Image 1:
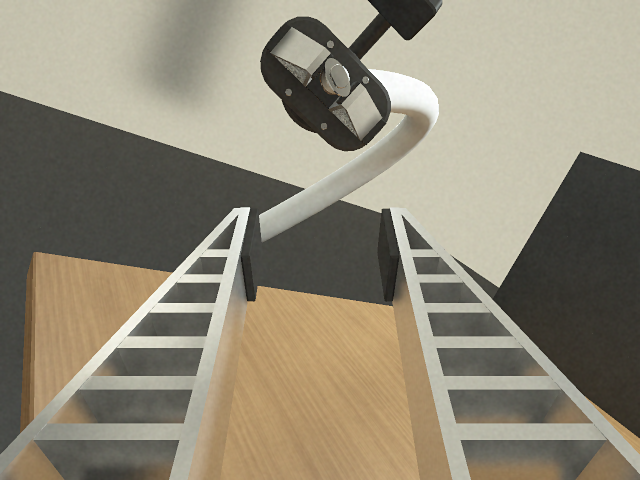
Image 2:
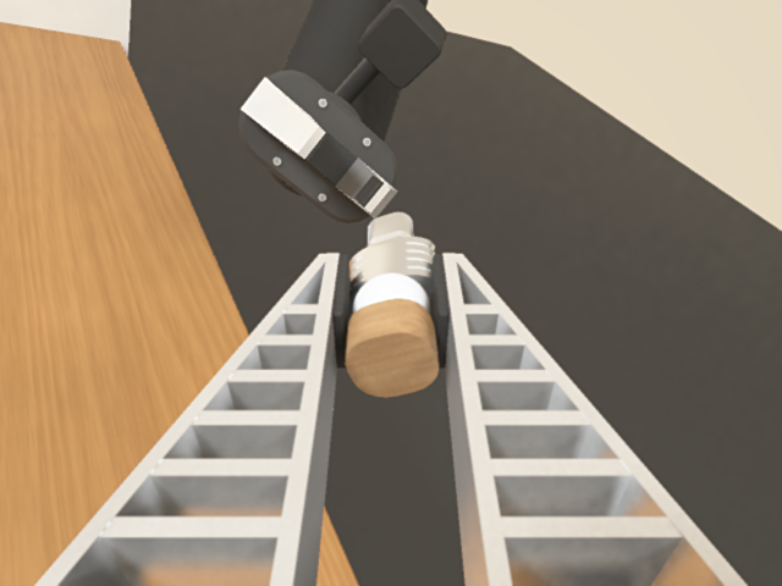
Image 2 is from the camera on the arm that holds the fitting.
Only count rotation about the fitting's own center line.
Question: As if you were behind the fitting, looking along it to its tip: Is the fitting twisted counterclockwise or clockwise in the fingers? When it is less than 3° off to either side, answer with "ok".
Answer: Counterclockwise
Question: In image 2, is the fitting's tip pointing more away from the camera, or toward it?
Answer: Away
